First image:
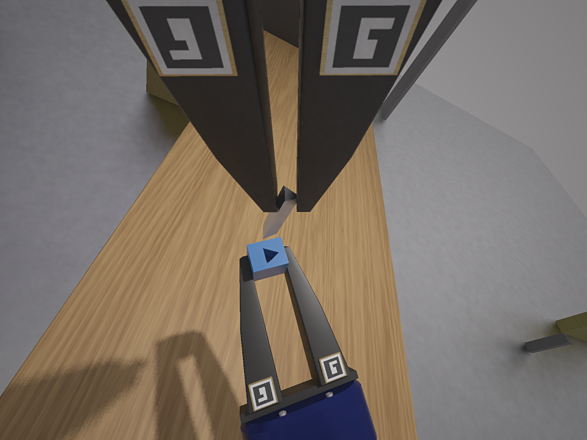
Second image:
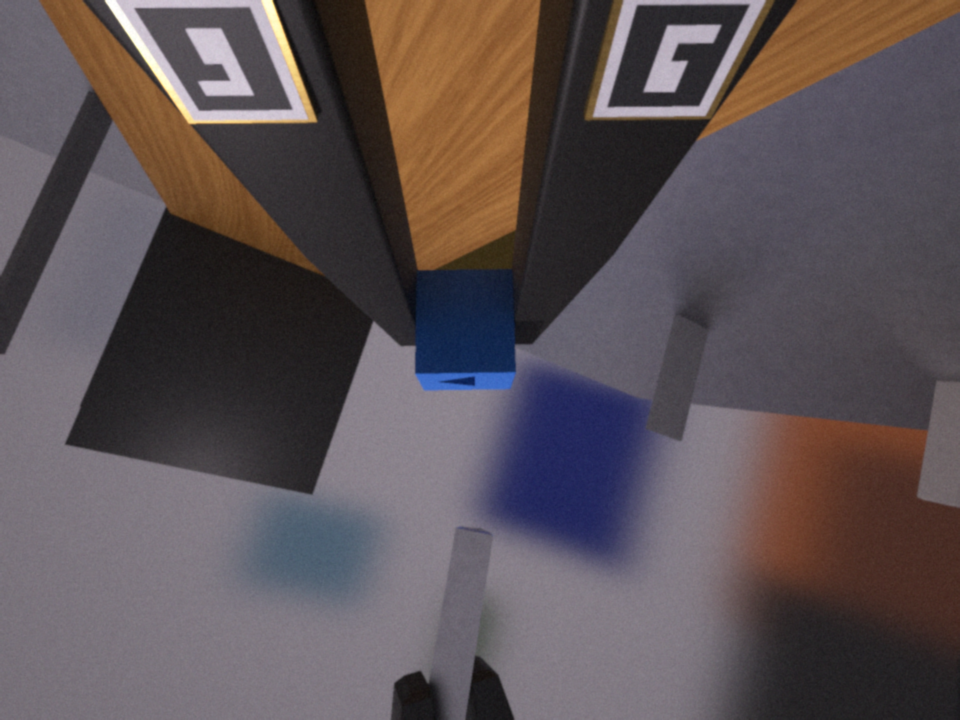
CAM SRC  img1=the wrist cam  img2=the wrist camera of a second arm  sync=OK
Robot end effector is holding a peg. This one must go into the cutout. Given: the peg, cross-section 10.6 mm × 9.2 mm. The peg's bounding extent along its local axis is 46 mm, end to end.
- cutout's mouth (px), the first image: (269, 254)
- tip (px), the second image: (477, 529)
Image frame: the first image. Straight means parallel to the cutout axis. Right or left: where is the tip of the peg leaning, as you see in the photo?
left
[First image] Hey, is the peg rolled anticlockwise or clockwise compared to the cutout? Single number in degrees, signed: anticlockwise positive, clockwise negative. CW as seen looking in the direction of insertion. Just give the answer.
-17
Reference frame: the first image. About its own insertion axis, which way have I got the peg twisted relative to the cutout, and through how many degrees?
Clockwise, through 17 degrees.
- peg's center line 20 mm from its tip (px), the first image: (275, 218)
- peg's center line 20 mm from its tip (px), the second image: (464, 608)
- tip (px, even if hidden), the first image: (267, 232)
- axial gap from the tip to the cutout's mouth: 41.3 mm
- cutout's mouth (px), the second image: (462, 381)
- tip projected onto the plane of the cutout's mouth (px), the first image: (264, 253)
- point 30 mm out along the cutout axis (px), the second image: (462, 486)
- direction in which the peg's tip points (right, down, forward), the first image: [-0.32, 0.45, 0.83]
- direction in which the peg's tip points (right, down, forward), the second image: [0.17, -0.95, 0.27]
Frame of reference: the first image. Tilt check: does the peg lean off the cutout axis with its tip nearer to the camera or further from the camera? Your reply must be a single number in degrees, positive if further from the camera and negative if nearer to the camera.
-5
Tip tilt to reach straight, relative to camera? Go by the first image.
5° away from the camera.
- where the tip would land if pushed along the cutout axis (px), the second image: (475, 383)
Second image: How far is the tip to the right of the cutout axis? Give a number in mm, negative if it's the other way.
3.9
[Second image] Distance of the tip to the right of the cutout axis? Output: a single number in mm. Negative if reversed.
3.9
